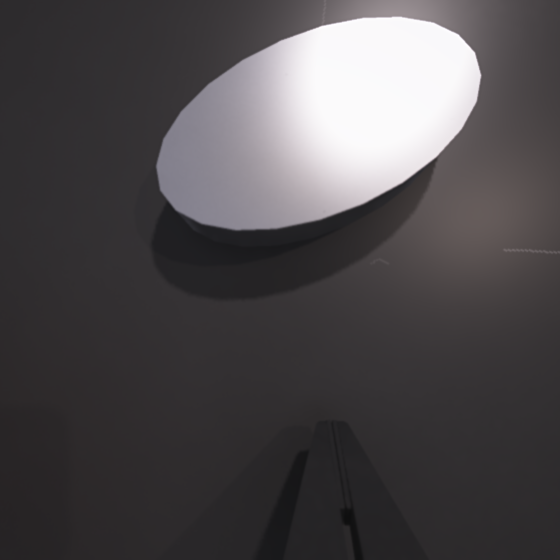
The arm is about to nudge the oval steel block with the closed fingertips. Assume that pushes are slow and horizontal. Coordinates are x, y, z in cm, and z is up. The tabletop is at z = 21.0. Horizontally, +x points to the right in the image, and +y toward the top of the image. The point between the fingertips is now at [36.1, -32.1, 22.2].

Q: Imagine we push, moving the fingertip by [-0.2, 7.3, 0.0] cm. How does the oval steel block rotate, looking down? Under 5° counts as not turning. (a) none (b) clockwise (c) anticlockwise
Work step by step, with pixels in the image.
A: The push goes from [330, 427] to [318, 168].
In the image, it goes mostly up.
The center of mass is at [317, 138].
The push's line passes through the center of mass.
Pushing up, through the center of mass, slides it with almost no turn.
Answer: a
